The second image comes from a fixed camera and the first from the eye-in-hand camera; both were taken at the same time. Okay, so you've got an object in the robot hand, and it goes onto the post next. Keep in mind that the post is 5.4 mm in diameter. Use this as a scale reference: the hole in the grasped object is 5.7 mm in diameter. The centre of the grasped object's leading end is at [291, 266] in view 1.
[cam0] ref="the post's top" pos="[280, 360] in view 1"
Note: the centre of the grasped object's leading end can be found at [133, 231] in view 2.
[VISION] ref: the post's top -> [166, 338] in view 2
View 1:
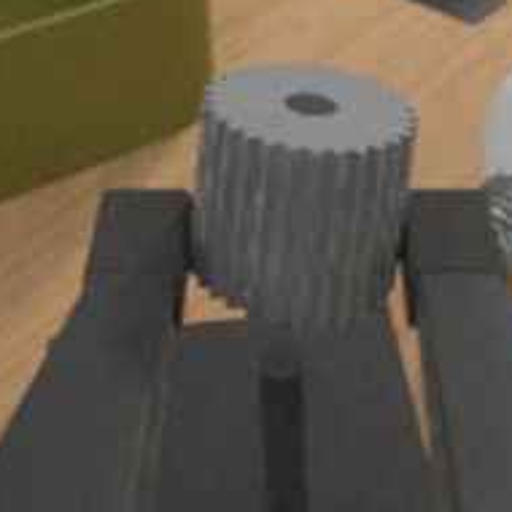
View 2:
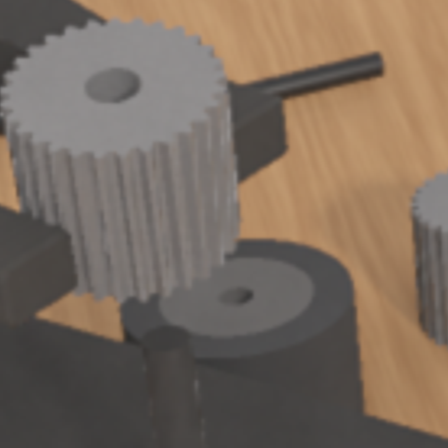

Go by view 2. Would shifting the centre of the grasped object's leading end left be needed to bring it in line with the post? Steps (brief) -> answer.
Leading end at [133, 231], post at [166, 338]
Gap along the axis ≈ 13.6 mm
Pushed straight on, it lands at [149, 342]
Its miss has a component of 17.0 px left
Scale that way ≈ 9.36 px/mm
Offset = 17.0 / 9.36 = 1.8 mm
=> No
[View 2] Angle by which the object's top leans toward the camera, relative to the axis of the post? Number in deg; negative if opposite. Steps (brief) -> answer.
If it were straight, the object would be seen about 62° from end-on
It's seen about 50° from end-on
Its top leans 62 - 50 = 12° toward the camera, so its leading end points away from the camera
=> 12
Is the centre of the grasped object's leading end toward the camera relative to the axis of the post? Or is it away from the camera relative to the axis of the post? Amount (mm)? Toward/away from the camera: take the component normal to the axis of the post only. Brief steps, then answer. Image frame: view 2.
View 2: leading end at [133, 231], post at [166, 338]
View 1: leading end at [291, 266], post at [280, 360]
Let g be the gap along the axis, d the offset away from view 2's camera, and s the offset to the right in view 2
s ≈ -1.8 mm
In view 2 it looks 11.5 mm out along the axis: 0.86 g + 0.5 d = 11.5
In view 1 it looks 9.3 mm out along the axis: 0.73 g - 0.49 d + 0.48 s = 9.3
Solving: g = 13.6 mm, d = -0.4 mm
=> Toward, 0.4 mm
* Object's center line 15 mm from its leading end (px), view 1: [307, 137]
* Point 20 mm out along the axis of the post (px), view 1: [274, 211]
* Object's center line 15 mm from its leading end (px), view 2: [117, 116]
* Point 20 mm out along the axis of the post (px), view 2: [143, 171]
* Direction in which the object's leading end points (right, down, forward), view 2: [0.08, 0.66, 0.75]
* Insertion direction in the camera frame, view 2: [0.10, 0.79, 0.60]
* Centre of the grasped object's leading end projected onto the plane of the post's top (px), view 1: [295, 366]
